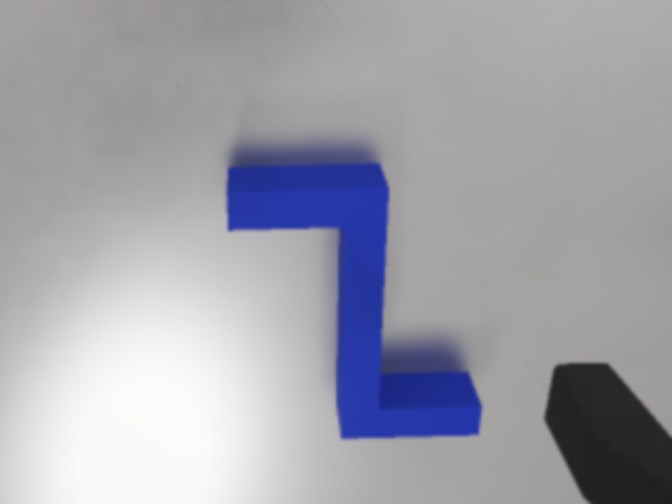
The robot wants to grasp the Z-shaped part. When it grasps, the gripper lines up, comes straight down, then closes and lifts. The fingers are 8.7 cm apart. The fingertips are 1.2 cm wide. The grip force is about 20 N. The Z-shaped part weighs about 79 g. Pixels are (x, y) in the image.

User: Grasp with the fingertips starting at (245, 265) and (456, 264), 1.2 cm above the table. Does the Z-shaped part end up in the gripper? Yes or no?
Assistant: Yes
